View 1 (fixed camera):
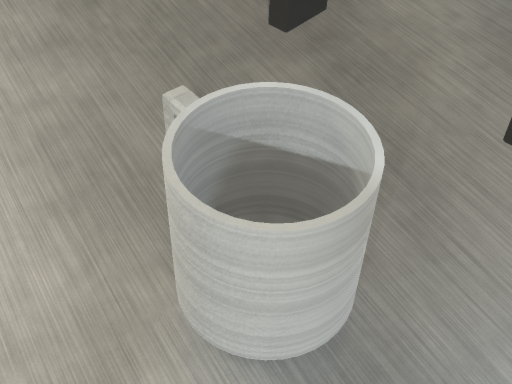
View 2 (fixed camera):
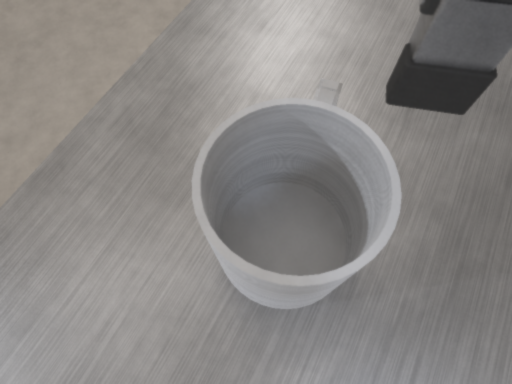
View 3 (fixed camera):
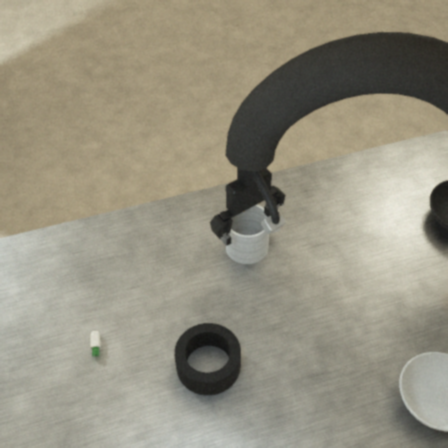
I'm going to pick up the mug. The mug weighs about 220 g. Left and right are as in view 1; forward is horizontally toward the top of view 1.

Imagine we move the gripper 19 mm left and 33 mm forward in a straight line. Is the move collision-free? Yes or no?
Yes
